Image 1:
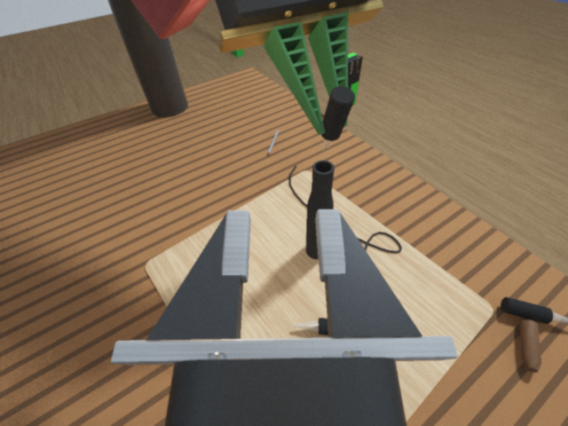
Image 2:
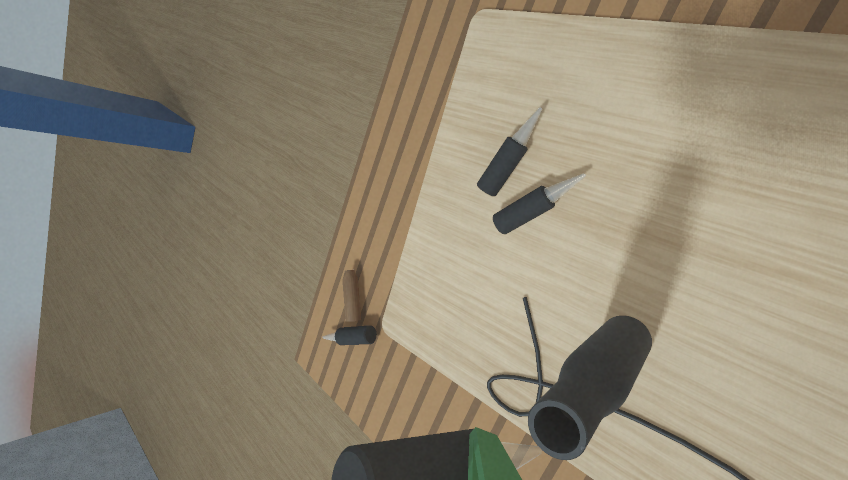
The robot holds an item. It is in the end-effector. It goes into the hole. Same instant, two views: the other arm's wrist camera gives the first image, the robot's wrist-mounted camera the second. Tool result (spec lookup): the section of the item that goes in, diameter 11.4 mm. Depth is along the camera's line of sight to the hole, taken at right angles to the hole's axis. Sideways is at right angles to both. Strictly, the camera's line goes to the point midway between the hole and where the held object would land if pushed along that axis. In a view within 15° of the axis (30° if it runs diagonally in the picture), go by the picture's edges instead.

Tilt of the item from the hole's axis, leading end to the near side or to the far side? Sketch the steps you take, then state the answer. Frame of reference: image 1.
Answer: If it were straight, the item would be seen about 53° from end-on
It's seen about 36° from end-on
Its back end leans 53 - 36 = 17° to the near side, so its leading end points to the far side
Answer: far side

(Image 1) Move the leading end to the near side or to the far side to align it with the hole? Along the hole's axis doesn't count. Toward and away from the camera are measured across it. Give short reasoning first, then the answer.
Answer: Image 1: leading end at [323, 151], hole at [323, 166]
Image 2: leading end at [538, 450], hole at [556, 429]
Let g be the gap along the axis, d the offset away from image 1's camera, and s the offset to the right in image 1
s ≈ -0.8 mm
In image 1 it looks 13.2 mm out along the axis: 0.77 g + 0.64 d = 13.2
In image 2 it looks -0.4 mm across the axis (right is positive): 0.81 d - 0.59 s = -0.4
Solving: g = 18.0 mm, d = -1.1 mm
Answer: far side

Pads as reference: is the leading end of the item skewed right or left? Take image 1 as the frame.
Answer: right

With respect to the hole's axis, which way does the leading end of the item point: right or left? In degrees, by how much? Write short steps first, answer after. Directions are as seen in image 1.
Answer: Leading end at [323, 151]
50 mm back along its center line: [337, 112]
If it were straight, that would be at [328, 97]
The difference has a component of 10.2 px right
At about 1.36 px/mm, that's 10.2 / 1.36 = 7.5 mm
Its back end leans asin(7.5 / 50) = 9° that way, so its leading end points left
Answer: 9 deg left
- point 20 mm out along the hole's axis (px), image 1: [324, 149]
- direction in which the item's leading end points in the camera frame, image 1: [-0.07, 0.37, 0.93]
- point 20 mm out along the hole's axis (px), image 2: [535, 457]
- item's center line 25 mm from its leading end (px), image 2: [485, 462]
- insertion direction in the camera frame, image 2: [0.58, -0.03, 0.81]
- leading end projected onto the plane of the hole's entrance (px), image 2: [557, 426]
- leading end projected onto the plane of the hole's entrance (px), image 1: [322, 167]

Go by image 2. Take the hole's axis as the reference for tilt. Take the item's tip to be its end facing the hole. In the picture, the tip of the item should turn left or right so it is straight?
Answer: left

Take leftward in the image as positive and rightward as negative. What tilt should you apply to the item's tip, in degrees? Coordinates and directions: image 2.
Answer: 19°

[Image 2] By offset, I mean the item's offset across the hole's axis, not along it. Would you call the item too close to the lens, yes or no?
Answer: Yes
